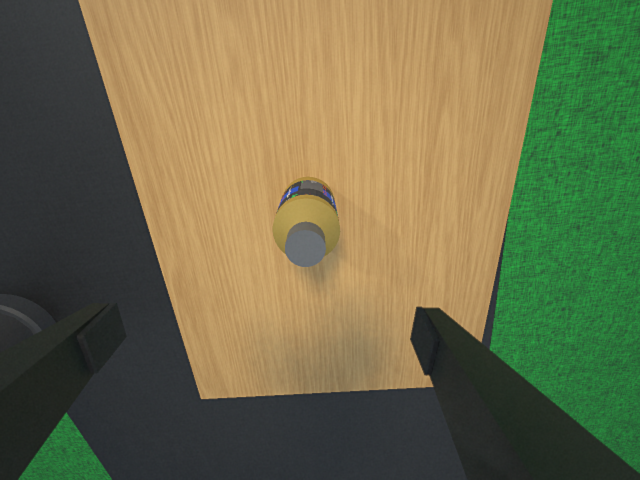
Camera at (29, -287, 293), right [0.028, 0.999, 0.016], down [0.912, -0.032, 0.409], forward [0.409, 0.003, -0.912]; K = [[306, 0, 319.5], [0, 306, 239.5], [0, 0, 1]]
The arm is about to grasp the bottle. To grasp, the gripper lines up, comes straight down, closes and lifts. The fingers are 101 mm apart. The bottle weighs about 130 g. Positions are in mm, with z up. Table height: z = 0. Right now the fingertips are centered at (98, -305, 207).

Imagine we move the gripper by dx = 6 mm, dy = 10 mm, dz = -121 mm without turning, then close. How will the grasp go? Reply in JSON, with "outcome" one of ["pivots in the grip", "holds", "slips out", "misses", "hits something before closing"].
{"outcome": "slips out"}

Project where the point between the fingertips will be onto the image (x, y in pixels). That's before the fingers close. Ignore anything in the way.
(307, 217)

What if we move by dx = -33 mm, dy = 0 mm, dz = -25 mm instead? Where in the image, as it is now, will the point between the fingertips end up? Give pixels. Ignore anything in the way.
(269, 208)

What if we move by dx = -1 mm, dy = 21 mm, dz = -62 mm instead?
(325, 242)

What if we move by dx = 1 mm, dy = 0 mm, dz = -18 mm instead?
(275, 293)

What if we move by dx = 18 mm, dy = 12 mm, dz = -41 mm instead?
(307, 295)
